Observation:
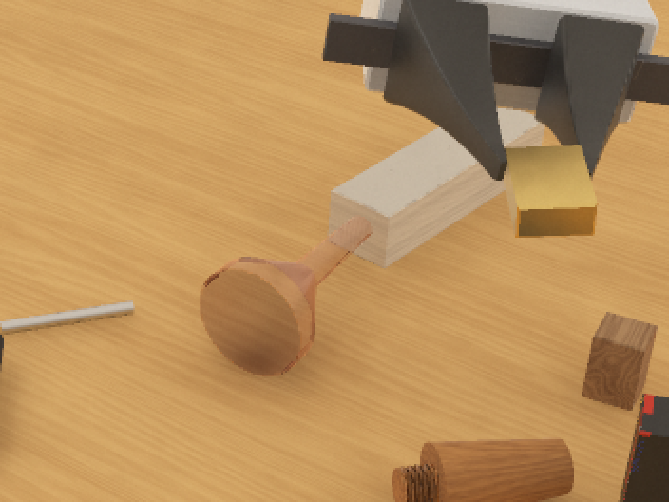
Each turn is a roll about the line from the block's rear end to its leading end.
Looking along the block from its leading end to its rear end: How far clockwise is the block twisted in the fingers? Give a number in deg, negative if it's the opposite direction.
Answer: -11
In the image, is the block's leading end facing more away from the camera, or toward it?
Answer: Toward
